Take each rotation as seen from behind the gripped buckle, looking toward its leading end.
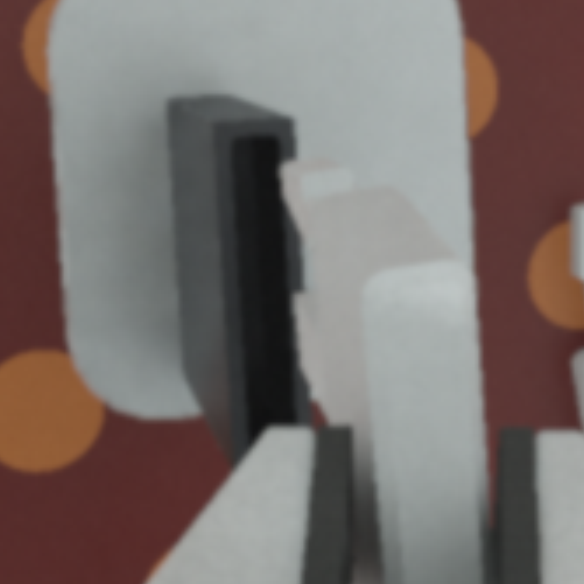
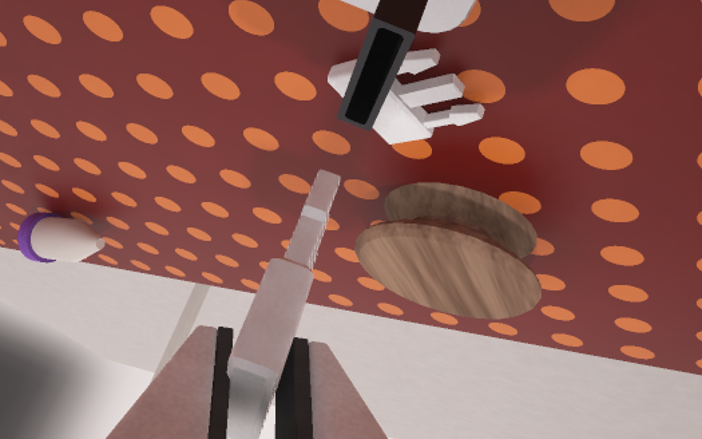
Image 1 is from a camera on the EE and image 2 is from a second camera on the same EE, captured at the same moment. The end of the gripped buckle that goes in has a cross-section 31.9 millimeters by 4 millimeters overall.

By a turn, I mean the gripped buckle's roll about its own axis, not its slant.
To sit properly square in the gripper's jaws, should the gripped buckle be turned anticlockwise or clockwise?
clockwise

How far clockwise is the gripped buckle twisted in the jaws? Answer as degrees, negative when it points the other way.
-6
